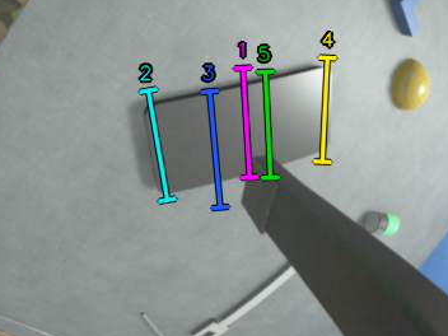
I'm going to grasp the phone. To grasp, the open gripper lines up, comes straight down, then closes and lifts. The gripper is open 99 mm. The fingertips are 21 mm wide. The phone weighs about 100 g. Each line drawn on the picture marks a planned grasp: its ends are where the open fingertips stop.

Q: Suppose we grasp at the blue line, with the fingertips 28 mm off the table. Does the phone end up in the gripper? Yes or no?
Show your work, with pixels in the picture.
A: Open fingertips: (209, 91) and (220, 207)
Way in: clear.
Between the pads: nothing. They close 18 mm short of it.
Answer: No
